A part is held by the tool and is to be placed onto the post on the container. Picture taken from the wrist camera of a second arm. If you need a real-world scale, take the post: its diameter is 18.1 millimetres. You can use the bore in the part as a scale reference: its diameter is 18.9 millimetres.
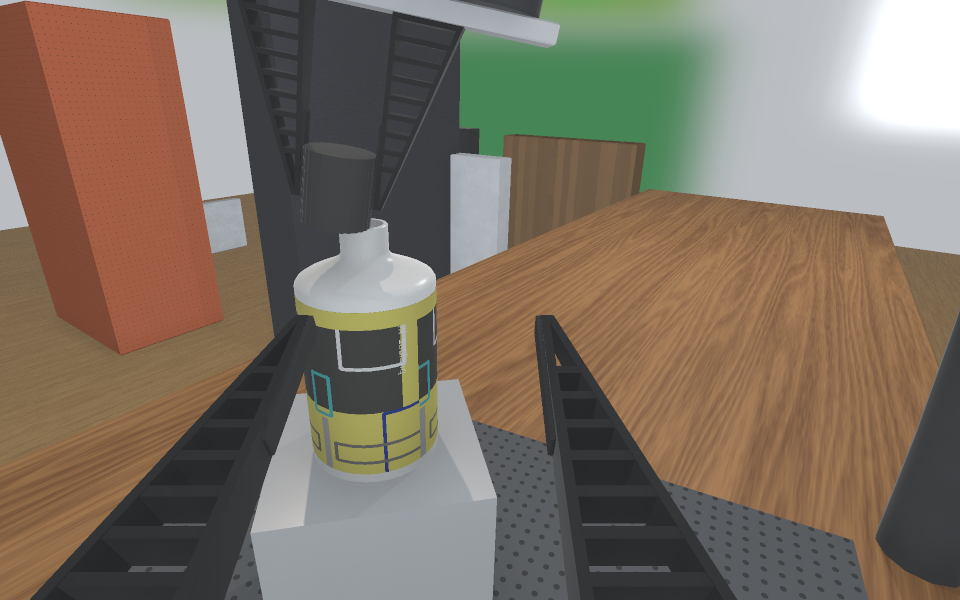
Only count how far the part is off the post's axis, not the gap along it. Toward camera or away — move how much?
5.8 mm away from the camera.
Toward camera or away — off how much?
5.8 mm toward the camera.
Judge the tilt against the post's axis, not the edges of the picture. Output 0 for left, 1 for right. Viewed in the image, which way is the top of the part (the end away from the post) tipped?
1
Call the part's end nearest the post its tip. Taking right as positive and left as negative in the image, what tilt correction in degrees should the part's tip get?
9°
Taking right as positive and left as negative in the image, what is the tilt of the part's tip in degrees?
-9°
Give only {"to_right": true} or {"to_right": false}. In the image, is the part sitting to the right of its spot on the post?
{"to_right": false}
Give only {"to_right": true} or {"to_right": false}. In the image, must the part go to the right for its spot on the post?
{"to_right": true}
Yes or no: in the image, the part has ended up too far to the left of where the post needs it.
Yes
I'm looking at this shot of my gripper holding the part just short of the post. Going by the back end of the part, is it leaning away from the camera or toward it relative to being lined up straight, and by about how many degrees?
Toward the camera, 5°
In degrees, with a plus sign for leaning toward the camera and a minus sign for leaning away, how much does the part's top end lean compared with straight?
+5°
